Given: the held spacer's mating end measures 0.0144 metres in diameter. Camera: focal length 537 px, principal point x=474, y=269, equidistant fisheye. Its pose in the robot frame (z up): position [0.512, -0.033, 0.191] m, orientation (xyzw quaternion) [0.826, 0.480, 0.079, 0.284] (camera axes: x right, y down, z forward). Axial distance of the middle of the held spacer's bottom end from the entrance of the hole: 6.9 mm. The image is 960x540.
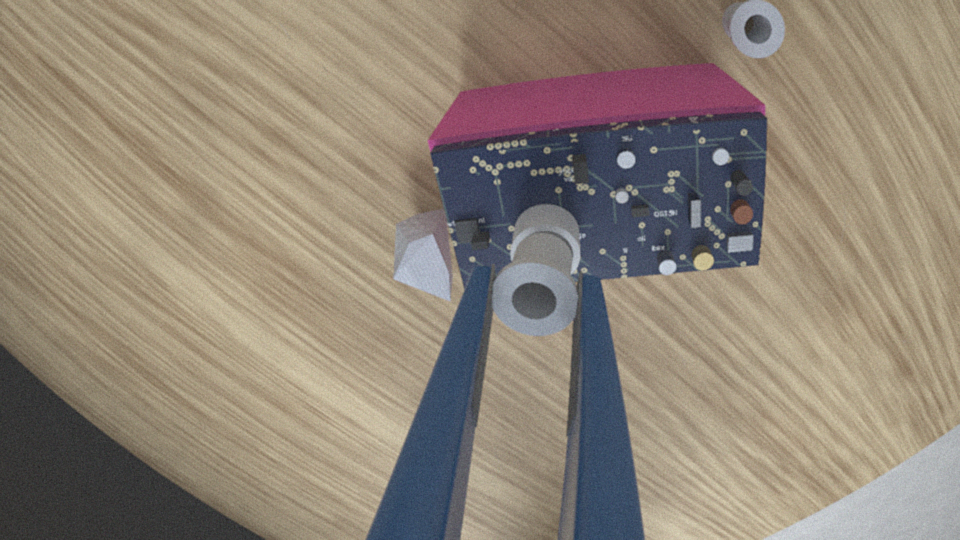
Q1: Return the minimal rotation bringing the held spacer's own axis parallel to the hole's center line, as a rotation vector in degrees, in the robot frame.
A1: [-3, 3, 0]
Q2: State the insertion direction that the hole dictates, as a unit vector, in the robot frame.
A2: [0.00, 0.00, -1.00]
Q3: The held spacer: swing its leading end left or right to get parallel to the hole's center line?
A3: Left
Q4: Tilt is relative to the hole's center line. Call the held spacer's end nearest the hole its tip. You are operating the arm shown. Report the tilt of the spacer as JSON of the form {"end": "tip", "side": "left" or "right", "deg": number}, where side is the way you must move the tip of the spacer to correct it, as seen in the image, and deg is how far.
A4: {"end": "tip", "side": "left", "deg": 4.4}
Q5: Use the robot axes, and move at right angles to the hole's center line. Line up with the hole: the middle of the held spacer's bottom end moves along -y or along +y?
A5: -y
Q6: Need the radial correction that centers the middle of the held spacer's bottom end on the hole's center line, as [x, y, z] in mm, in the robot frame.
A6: [2.9, -1.3, 0.0]
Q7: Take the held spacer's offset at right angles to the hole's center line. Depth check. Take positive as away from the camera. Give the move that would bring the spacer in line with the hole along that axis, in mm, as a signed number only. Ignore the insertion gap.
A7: +3.2
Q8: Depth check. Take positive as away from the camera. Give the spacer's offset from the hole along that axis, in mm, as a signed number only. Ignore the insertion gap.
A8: -3.2
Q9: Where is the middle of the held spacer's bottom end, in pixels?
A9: x=543, y=259
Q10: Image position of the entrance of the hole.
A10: x=545, y=255
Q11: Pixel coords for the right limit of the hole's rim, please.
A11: x=573, y=257
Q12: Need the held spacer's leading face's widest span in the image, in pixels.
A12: 58
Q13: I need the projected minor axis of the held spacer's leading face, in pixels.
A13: 49
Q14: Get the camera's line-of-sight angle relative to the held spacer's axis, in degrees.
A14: 31.5
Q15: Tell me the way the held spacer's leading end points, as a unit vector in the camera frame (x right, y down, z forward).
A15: [0.22, -0.53, 0.82]
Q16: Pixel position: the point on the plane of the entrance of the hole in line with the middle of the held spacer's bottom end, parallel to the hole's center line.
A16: x=544, y=244
